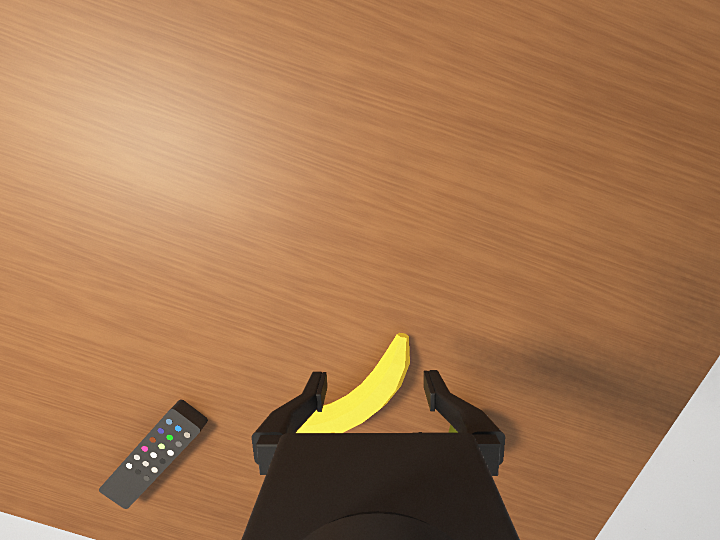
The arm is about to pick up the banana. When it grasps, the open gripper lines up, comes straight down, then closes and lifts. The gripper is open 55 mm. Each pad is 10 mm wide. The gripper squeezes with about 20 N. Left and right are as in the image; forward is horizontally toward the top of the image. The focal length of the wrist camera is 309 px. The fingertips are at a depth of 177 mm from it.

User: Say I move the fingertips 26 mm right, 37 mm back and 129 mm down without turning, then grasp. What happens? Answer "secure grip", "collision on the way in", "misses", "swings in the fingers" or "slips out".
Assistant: slips out
